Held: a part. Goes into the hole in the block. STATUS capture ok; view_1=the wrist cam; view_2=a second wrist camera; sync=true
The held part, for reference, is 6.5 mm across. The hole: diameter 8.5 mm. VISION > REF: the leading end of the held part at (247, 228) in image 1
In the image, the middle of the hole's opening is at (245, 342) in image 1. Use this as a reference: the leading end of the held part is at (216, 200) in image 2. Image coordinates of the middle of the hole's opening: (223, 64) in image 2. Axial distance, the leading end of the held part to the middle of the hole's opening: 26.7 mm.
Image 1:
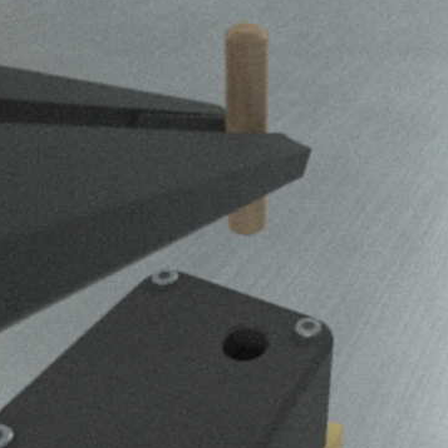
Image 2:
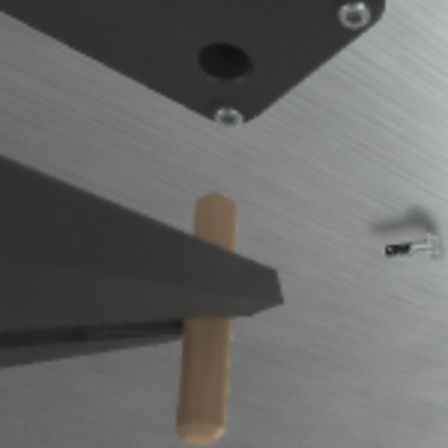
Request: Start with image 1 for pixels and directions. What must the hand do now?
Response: It's lined up and straight, so push it straight in.
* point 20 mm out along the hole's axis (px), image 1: (244, 260)
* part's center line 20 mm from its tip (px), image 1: (246, 129)
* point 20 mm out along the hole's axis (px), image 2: (216, 162)
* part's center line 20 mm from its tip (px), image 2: (208, 319)
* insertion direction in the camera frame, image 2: [-0.05, -0.89, 0.46]
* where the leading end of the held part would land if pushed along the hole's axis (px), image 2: (226, 66)
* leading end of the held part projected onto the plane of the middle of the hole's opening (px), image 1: (247, 340)
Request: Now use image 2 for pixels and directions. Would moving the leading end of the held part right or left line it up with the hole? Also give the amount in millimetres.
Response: 0.4 mm left
